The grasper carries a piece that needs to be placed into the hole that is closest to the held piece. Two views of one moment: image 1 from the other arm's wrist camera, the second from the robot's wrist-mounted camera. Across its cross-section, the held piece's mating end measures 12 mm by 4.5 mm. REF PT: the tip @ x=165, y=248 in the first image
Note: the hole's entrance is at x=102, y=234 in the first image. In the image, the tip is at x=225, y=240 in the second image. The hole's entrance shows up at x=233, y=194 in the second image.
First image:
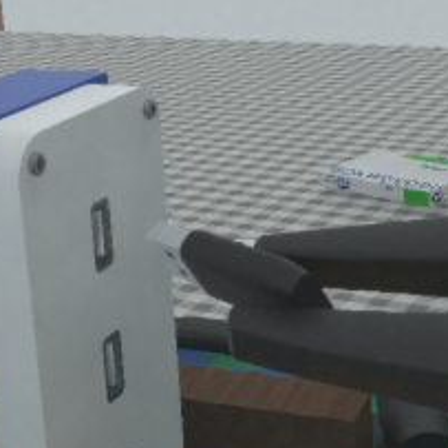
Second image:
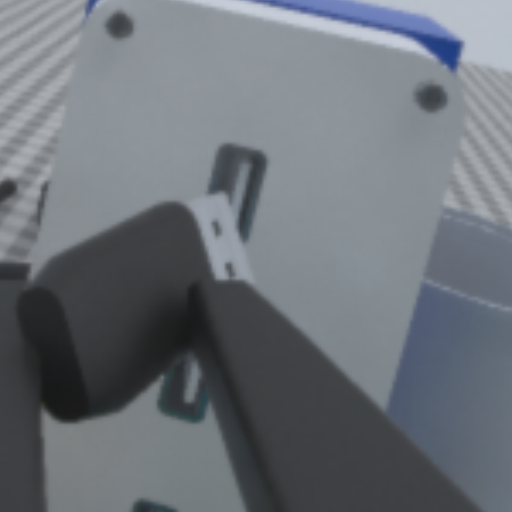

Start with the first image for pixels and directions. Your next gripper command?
Swing the piece's tail end 9° up in the image and 23° farther from the camera, pivoting on its tip. Turn it 33° clockwise, as seen from its tail end. Shift the piece 1 mm up in the image and 1 mm farther from the camera. Then push it straight in.
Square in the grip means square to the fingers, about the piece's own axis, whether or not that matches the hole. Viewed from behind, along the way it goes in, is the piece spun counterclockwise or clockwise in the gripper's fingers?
counterclockwise
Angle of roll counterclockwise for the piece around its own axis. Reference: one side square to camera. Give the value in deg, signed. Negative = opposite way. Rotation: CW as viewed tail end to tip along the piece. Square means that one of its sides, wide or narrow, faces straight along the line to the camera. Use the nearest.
-26
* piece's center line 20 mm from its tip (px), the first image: x=231, y=272
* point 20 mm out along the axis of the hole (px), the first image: x=189, y=244
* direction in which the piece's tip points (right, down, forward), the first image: [-0.62, -0.17, 0.76]
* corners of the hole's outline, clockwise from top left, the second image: x=225, y=150, x=260, y=158, x=240, y=238, x=206, y=229
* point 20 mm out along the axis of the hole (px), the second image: x=238, y=251
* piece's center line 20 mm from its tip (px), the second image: x=155, y=286
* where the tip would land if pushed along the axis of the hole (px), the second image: x=222, y=197
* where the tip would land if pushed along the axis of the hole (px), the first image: x=99, y=240
